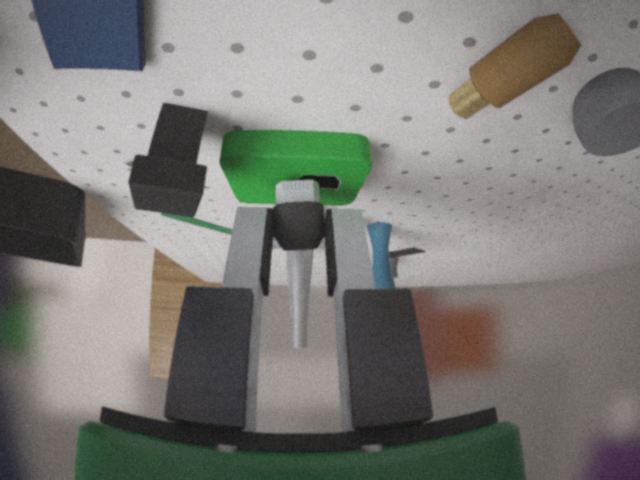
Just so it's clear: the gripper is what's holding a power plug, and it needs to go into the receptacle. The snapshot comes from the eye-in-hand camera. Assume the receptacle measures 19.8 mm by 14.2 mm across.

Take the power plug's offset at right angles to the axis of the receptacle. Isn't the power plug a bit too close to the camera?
Yes
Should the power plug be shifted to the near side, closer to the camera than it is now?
No
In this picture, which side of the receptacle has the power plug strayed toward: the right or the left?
It has strayed toward the left.
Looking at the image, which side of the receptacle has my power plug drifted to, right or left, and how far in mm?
Left, 10 mm
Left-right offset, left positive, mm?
10 mm
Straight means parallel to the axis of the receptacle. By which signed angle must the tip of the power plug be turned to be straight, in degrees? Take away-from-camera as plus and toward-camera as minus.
+9°
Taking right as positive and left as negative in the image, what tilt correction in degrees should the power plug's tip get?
4°
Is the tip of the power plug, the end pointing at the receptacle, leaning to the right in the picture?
No
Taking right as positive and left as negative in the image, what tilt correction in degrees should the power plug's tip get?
4°
